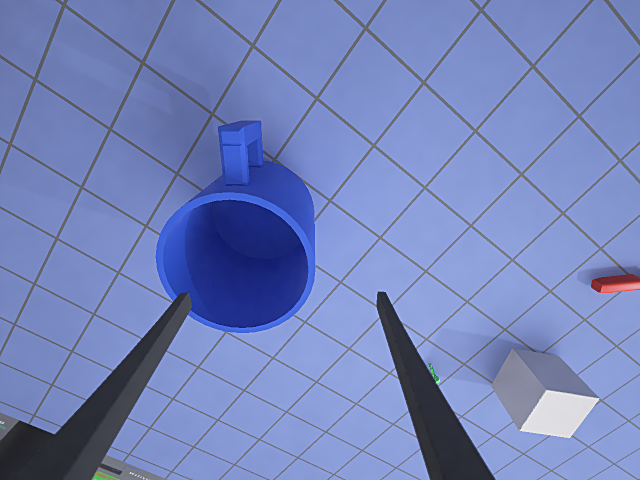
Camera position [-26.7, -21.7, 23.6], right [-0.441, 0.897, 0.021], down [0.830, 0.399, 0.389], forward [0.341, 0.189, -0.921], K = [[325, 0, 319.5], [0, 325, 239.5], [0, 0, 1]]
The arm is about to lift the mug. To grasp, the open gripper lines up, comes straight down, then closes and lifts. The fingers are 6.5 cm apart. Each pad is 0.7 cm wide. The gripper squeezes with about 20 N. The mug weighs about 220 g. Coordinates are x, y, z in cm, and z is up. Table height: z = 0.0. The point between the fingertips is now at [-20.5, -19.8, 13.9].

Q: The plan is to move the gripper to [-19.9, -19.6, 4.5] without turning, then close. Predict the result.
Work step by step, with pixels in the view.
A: Open fingertips: [243, 223] and [347, 223]
Their height above the table: 4.5 cm
Way in: clear.
The fingers overlap it by 4.5 cm from their tips.
Width at the pads: 0.5 cm
Once gripped, the pads press on it head-on.
Weight: about 220 g
Center of mass: [253, 223], 3.7 cm horizontally from the middle of where it's gripped
The pads can hold that.
Answer: It's held firmly, and lifts cleanly.

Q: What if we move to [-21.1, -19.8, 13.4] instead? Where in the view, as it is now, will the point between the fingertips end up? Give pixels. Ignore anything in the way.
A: [292, 278]

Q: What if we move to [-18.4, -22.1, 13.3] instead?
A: [206, 311]

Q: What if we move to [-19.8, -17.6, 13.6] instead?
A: [330, 329]

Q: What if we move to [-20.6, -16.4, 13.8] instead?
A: [369, 329]

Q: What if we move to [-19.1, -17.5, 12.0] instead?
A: [323, 318]

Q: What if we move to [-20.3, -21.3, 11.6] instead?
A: [252, 257]

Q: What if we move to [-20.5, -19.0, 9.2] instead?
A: [307, 250]
